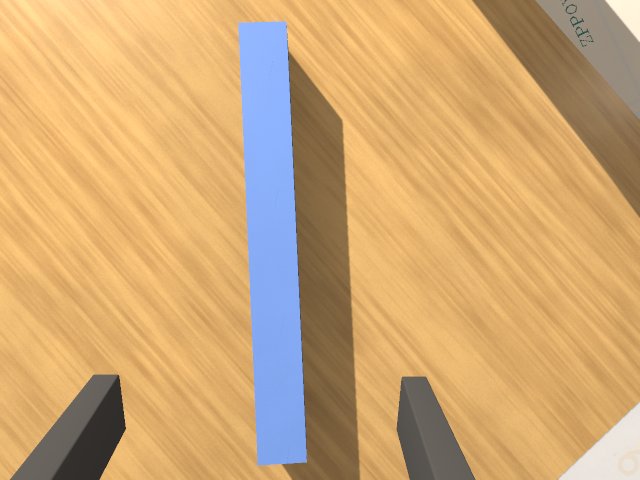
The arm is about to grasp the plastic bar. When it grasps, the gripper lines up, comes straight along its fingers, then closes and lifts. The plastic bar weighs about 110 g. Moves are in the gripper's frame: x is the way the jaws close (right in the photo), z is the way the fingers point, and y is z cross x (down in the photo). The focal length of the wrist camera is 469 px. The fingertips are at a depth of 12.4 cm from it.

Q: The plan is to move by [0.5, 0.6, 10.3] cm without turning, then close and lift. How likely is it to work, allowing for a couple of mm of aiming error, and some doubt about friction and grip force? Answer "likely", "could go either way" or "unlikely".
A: likely
